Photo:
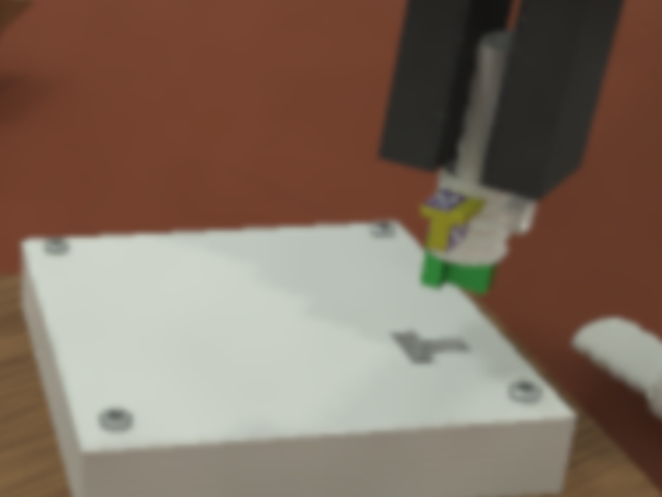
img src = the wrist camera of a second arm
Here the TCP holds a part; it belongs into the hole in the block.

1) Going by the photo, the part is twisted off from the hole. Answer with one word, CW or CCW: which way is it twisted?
CW

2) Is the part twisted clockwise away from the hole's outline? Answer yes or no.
Yes

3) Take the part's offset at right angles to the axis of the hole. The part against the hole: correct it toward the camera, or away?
toward the camera

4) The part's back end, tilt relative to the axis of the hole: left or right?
Right
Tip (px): (459, 283)
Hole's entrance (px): (433, 346)
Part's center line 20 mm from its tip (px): (483, 159)
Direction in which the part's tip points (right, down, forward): [-0.05, 0.89, 0.46]
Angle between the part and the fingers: 2°
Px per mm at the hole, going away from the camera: 2.9
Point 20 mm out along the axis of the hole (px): (451, 227)
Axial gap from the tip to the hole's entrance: 1.02 cm
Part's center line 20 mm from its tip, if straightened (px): (478, 159)
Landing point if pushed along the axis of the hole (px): (450, 342)
